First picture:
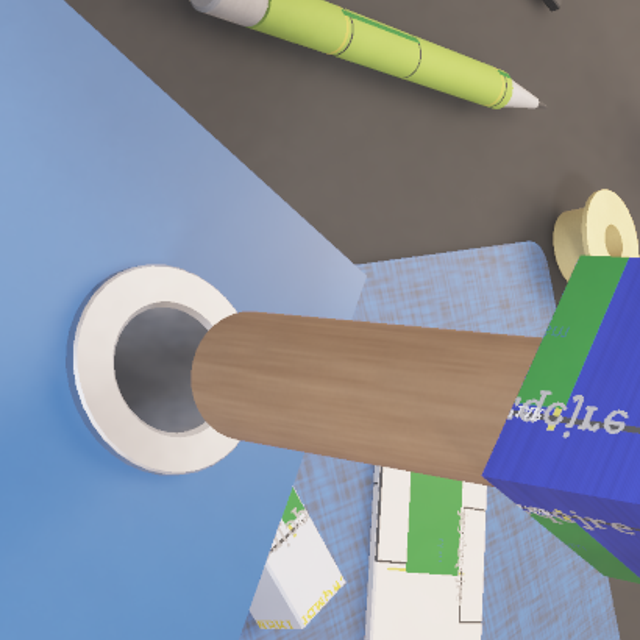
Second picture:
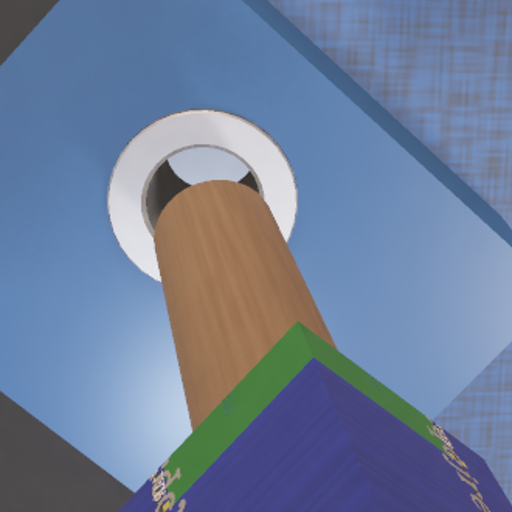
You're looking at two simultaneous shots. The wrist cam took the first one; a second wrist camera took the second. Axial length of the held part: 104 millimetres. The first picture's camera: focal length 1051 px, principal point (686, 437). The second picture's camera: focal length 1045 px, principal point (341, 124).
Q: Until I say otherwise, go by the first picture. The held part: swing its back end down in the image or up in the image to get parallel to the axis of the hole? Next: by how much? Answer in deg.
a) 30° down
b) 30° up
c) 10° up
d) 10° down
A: c

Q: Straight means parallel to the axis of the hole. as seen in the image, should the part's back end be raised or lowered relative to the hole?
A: it should be raised.

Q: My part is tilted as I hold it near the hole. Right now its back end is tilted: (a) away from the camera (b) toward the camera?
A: b
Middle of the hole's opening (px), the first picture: (175, 369)
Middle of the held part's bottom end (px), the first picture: (249, 376)
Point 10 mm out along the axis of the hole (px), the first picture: (217, 363)
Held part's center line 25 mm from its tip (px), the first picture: (359, 391)
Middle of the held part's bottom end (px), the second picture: (215, 236)
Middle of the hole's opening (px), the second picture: (203, 203)
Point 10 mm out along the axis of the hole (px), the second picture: (200, 220)
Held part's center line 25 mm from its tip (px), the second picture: (239, 306)
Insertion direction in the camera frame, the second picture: [-0.09, -0.22, 0.97]
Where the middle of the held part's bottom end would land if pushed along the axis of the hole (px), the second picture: (218, 207)
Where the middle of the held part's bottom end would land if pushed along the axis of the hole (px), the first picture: (176, 386)

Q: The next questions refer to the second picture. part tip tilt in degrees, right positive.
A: -10

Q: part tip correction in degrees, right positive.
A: 10

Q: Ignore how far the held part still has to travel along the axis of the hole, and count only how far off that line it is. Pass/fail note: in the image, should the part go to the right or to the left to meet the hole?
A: To the left

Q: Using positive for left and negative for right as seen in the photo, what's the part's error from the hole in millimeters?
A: -2.8 mm
